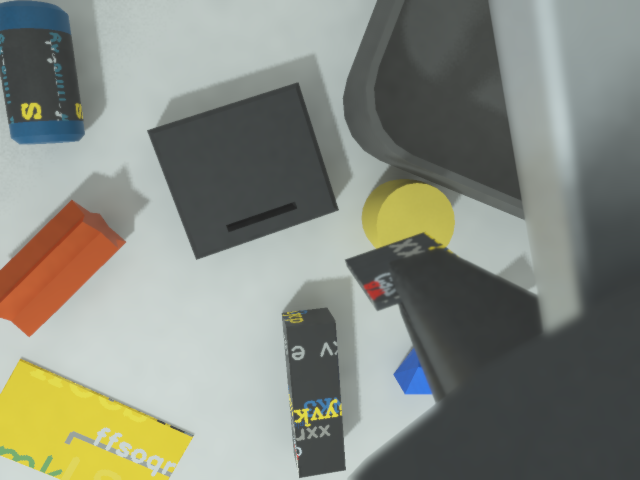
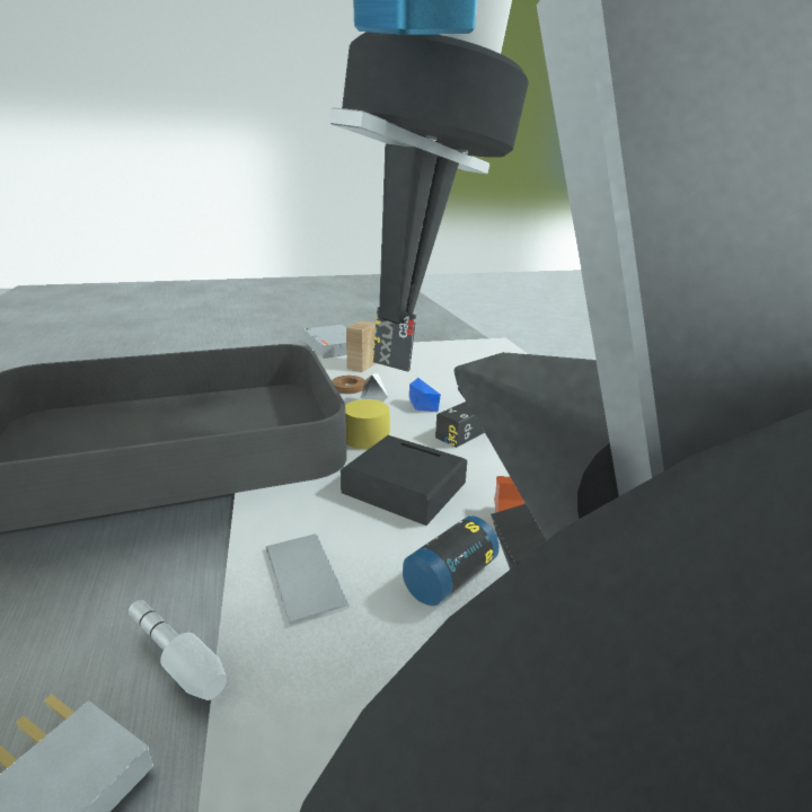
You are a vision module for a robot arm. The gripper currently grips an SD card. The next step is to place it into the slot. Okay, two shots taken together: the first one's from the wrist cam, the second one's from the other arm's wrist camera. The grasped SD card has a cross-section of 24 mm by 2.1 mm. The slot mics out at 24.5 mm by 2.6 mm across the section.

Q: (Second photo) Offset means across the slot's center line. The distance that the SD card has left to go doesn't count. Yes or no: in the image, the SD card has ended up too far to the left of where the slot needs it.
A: Yes
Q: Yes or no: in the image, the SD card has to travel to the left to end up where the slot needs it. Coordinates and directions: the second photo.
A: No
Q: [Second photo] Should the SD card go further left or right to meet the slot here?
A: right
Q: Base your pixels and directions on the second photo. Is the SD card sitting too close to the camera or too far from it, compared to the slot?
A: Too far
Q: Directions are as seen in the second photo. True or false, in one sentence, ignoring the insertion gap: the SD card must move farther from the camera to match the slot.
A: False, it must not move farther from the camera.
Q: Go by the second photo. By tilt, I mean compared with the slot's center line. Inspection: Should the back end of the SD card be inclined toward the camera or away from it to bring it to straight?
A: The back end should be inclined 5° toward the camera.
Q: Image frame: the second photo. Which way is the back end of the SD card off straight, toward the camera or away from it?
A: Away from the camera, by 5°.
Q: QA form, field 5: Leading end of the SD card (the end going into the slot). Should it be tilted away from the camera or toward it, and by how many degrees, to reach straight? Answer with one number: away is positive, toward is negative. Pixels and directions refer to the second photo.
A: 5°
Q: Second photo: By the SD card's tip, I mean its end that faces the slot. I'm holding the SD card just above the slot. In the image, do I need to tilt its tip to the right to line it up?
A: Yes
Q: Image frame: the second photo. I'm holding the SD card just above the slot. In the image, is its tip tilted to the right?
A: No
